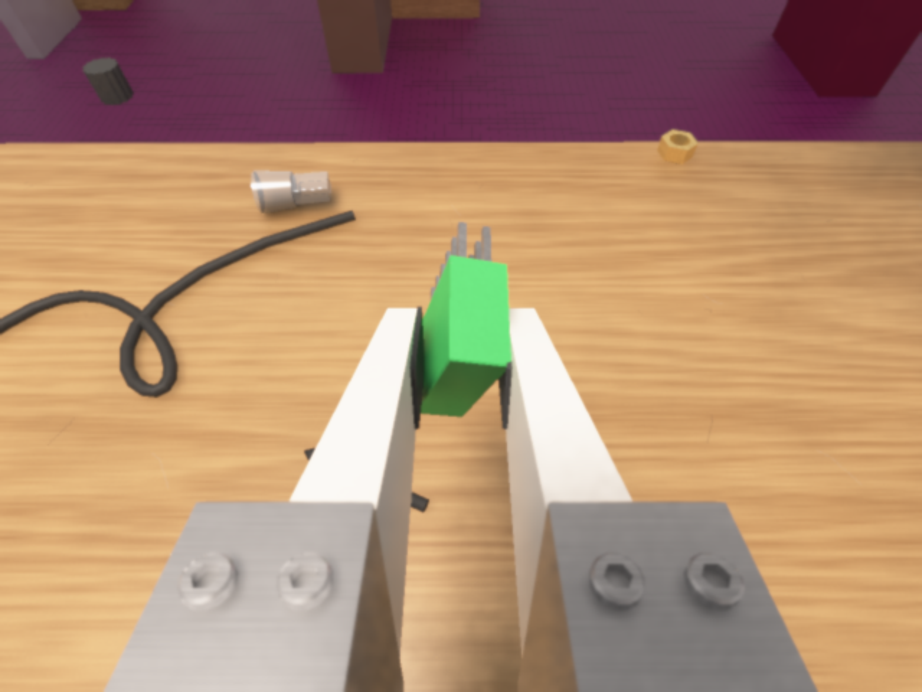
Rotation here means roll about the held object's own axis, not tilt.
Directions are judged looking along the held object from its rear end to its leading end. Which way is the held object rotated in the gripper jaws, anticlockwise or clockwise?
Clockwise
